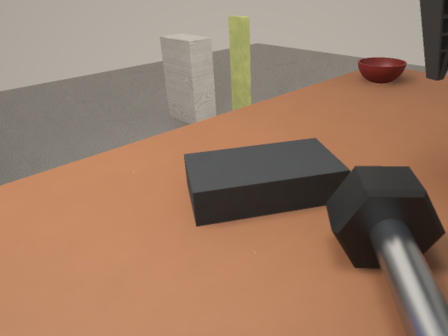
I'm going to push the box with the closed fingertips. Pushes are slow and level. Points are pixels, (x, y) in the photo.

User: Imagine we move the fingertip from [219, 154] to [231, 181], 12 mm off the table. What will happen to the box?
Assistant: It slides, and turns counterclockwise by about 25° (seen from above).
